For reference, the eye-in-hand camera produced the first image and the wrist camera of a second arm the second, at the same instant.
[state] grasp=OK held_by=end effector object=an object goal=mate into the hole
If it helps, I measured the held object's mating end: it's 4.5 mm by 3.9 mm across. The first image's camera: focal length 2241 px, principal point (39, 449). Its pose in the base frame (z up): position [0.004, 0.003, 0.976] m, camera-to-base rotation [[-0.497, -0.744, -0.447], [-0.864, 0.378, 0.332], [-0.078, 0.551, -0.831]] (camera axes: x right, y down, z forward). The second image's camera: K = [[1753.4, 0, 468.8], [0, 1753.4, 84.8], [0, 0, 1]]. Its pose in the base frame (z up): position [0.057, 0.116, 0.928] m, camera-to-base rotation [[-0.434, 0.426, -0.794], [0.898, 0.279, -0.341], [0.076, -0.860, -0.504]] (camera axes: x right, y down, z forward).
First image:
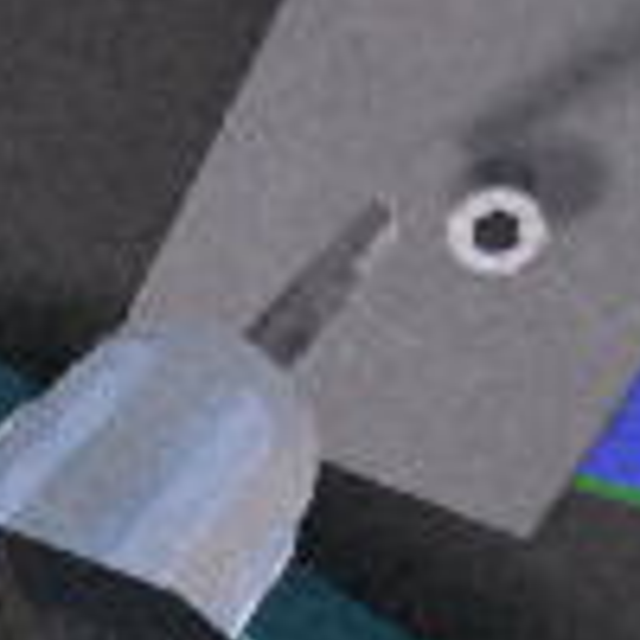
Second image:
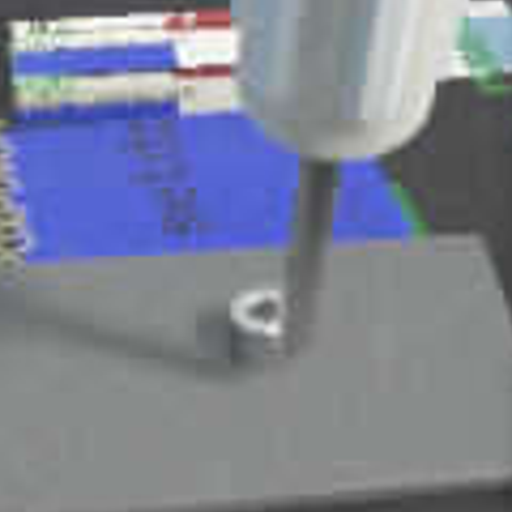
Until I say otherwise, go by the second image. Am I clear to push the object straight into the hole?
Not yet. Tilt the object's rear end 4° left and 20° away from the camera, pivoting on its tip. Move the object 3.5 mm left and 11.0 mm away from the camera. Then slide it straight in.

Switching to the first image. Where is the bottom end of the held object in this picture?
(375, 224)

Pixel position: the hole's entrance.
(497, 233)

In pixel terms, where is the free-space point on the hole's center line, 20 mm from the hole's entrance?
(519, 347)

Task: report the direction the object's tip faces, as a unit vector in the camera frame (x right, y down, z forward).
[0.40, -0.40, 0.82]

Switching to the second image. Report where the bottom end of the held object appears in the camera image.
(293, 340)

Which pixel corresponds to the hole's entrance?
(265, 308)

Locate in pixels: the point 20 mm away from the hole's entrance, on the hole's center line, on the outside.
(268, 172)

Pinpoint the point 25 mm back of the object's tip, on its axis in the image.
(312, 218)

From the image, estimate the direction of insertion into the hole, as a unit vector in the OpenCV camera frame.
[-0.08, 0.86, 0.50]

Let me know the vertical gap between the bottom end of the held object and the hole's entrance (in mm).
3.8

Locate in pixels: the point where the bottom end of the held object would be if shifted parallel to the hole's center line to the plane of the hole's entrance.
(292, 366)

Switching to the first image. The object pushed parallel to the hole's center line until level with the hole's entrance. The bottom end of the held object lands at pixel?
(373, 204)
